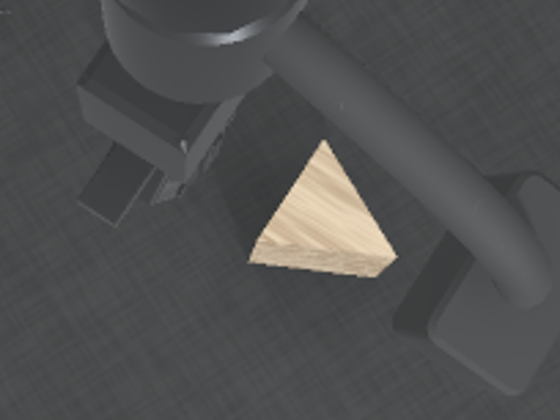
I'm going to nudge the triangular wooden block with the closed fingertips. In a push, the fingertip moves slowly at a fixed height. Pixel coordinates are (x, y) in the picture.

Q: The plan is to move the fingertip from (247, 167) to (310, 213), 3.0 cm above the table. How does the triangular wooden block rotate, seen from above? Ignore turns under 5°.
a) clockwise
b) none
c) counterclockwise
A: b
